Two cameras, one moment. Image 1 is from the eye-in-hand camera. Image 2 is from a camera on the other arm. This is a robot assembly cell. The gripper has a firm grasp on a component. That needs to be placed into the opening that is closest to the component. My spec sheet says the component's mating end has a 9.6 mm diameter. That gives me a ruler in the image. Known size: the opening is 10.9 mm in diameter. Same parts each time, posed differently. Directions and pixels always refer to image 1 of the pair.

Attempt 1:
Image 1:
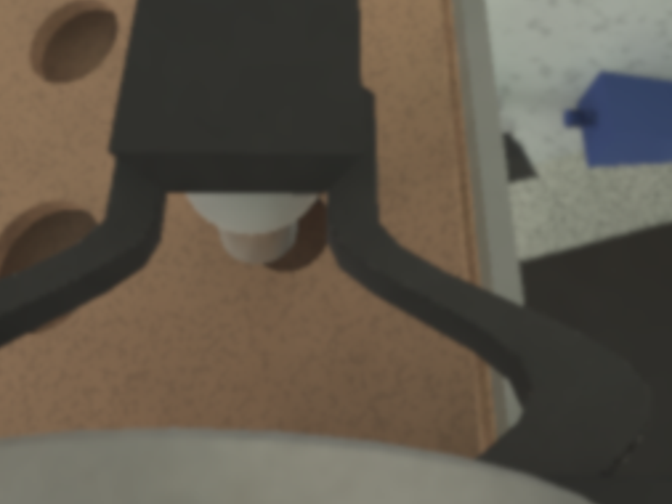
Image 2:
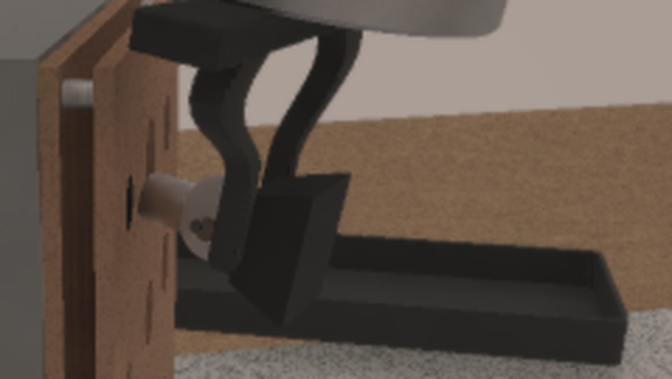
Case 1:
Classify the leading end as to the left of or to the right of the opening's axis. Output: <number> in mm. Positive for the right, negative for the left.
-3

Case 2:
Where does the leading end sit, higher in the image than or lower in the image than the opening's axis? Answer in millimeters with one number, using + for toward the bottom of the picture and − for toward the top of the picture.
1

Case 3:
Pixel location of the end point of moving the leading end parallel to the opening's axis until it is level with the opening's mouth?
(268, 239)

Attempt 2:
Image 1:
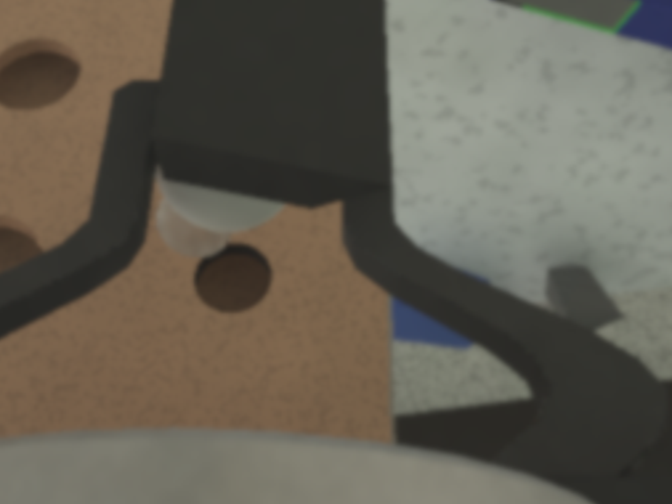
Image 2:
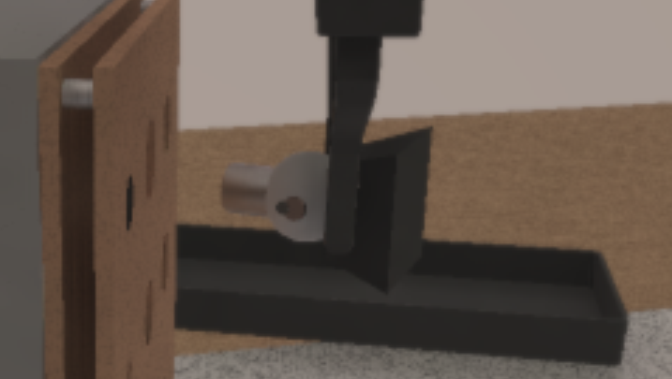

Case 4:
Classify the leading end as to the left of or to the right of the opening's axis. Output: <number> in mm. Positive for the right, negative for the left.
-4

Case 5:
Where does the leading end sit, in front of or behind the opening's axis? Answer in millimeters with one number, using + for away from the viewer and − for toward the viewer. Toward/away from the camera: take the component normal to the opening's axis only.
-2

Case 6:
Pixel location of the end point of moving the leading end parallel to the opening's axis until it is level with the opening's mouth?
(205, 295)
